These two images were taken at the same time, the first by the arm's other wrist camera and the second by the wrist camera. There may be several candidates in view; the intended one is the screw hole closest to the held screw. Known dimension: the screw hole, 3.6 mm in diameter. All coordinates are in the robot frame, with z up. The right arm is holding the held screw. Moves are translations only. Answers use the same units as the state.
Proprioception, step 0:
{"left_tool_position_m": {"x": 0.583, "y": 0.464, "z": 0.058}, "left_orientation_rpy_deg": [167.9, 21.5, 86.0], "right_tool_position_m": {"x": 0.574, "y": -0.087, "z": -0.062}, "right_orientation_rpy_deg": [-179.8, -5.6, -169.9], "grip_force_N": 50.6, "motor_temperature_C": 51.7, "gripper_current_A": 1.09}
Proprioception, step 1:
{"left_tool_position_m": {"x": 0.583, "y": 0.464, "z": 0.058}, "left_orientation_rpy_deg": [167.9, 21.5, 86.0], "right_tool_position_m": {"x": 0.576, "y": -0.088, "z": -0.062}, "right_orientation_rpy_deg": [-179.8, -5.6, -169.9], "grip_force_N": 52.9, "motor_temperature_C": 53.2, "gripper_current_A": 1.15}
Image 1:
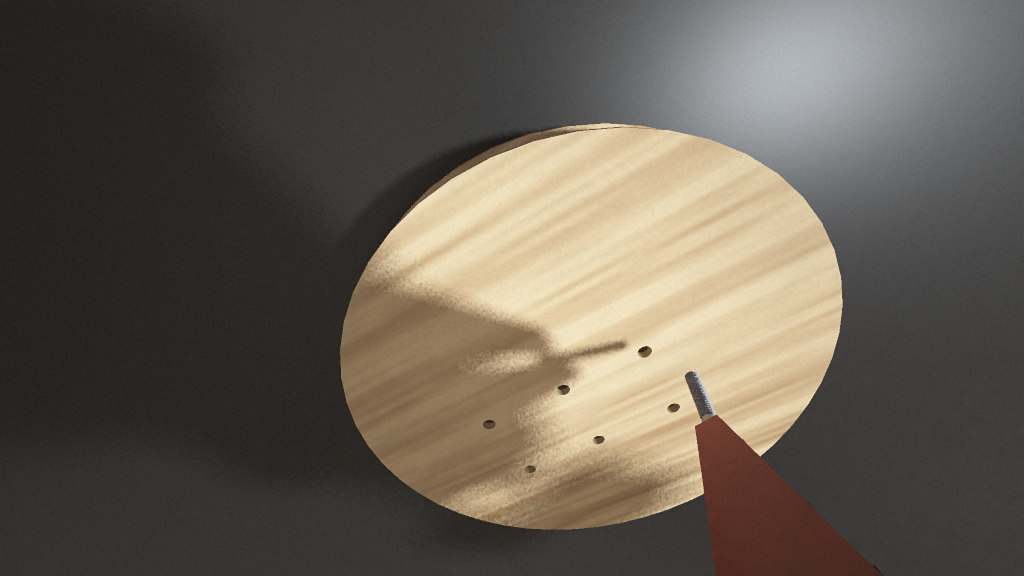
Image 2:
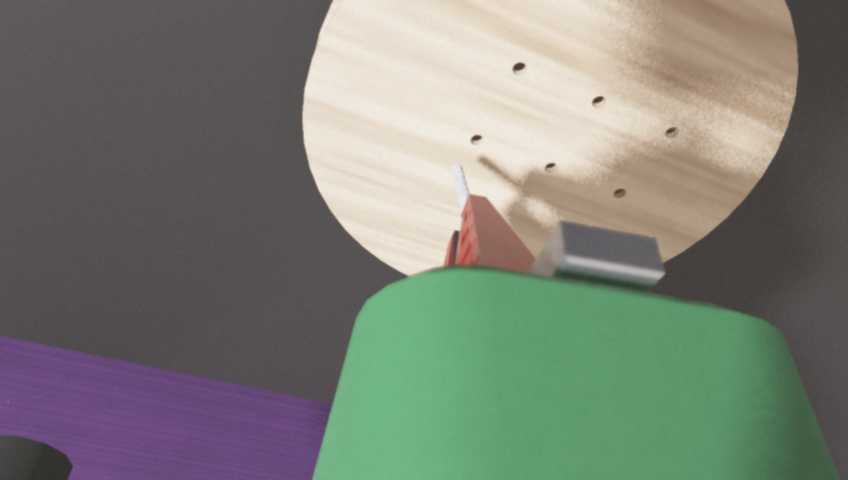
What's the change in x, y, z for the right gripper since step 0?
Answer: {"x": 0.002, "y": -0.001, "z": 0.000}

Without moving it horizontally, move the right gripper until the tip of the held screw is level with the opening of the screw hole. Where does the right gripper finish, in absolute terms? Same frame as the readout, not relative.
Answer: {"x": 0.576, "y": -0.088, "z": -0.076}
